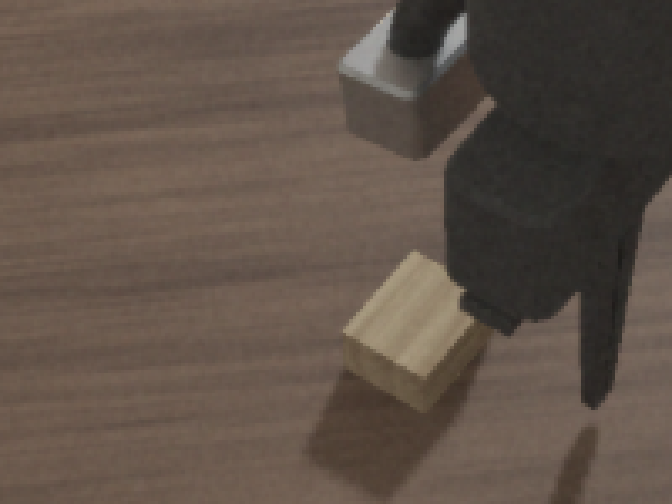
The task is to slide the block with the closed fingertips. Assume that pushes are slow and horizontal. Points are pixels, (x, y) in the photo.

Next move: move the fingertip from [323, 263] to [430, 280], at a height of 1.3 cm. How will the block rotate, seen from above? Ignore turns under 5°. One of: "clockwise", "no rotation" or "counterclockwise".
clockwise
